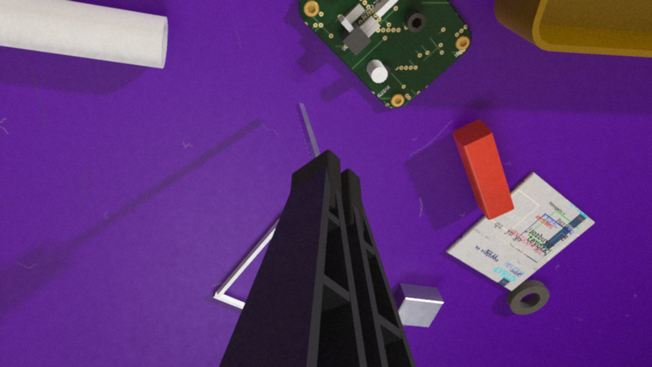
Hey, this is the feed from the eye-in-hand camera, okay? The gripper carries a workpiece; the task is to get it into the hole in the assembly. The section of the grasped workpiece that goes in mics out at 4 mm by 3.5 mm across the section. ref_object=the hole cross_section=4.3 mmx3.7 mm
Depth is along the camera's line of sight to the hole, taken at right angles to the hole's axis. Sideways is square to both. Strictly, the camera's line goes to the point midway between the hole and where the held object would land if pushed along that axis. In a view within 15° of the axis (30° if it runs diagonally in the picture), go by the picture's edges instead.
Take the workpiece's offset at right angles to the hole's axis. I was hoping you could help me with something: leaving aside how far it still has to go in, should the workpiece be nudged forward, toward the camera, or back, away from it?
forward
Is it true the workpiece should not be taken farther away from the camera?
Yes
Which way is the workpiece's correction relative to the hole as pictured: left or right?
Right
